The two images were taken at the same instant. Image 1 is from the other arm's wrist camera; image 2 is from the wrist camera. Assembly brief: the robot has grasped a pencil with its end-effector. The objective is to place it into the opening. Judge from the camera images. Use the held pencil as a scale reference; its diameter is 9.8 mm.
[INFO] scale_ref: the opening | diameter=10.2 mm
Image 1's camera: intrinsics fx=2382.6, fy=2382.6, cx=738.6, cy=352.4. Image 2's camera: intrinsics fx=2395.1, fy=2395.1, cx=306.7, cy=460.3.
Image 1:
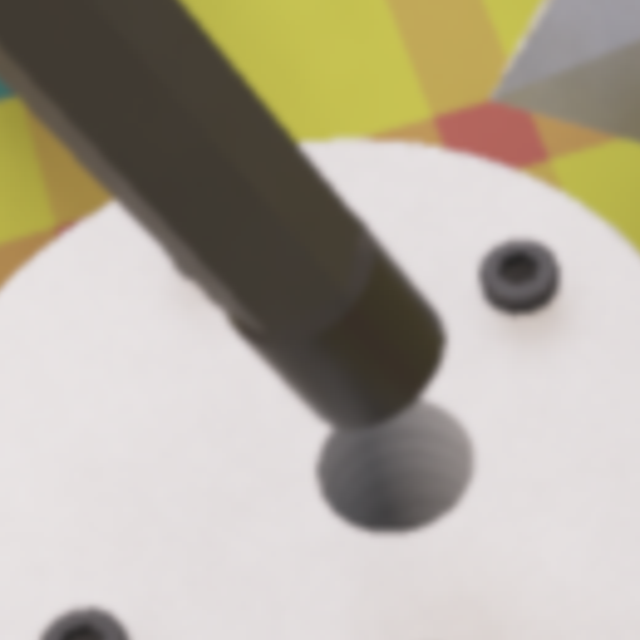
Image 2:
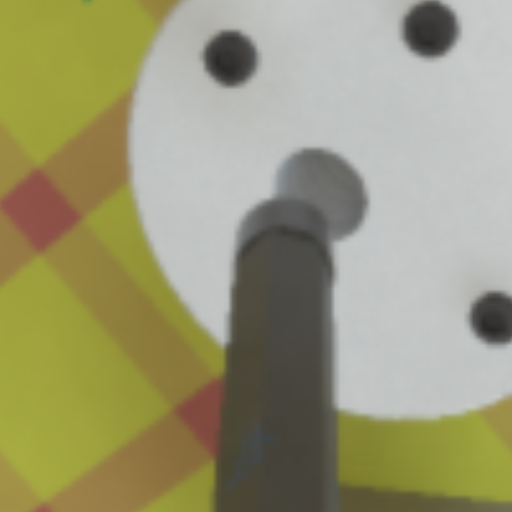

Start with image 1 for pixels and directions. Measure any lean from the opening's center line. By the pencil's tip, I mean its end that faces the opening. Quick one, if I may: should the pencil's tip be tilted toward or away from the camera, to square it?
Away
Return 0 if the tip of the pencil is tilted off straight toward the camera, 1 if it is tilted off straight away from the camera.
0
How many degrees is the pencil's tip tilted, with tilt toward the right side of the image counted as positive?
18.9°
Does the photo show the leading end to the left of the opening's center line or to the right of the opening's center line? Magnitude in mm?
right, 1 mm
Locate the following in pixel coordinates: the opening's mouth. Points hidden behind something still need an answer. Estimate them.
(395, 464)
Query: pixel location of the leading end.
(381, 369)
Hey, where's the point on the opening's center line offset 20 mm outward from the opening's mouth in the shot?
(351, 287)
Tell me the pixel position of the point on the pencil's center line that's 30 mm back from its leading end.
(106, 57)
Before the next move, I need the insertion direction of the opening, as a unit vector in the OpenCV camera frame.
[0.00, 0.54, 0.84]
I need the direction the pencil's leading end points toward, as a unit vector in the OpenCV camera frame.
[0.35, 0.53, 0.77]
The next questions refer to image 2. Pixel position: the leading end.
(284, 241)
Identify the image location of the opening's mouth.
(319, 195)
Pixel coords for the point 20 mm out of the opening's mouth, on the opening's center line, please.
(249, 274)
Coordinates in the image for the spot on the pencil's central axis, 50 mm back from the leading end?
(278, 440)
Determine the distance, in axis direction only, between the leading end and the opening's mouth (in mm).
10 mm
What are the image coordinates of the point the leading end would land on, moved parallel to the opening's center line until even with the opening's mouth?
(318, 202)
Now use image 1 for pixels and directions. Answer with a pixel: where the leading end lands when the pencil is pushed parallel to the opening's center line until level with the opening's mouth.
(402, 455)
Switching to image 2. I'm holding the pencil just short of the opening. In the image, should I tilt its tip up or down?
Up
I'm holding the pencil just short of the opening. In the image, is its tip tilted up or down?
Down
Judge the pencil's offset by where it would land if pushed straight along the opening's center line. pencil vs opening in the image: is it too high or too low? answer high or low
low
